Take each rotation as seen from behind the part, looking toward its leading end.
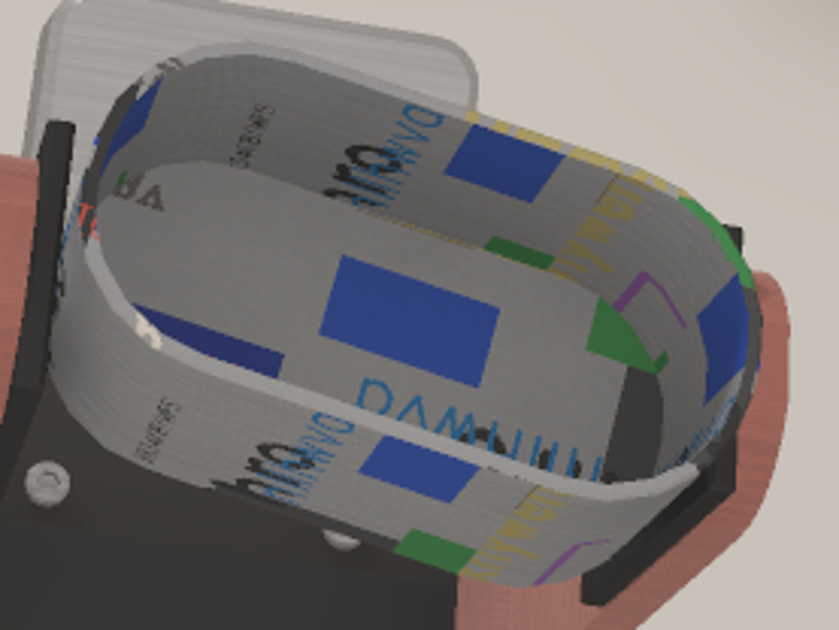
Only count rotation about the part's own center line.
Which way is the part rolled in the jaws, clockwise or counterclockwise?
counterclockwise
